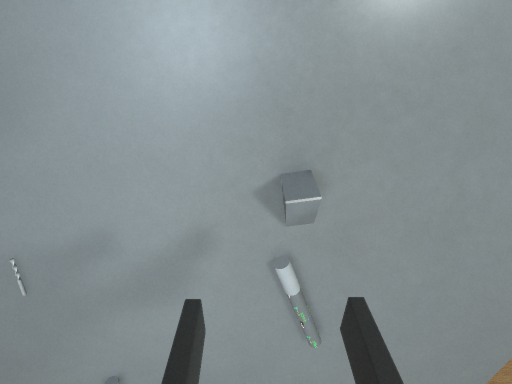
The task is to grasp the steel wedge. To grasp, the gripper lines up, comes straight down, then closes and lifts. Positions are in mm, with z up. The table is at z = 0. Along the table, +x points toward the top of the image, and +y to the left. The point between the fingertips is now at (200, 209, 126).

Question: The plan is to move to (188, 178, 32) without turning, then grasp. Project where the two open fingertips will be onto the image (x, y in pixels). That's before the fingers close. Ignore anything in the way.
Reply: (264, 209) and (347, 208)

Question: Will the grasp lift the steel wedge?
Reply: Yes.
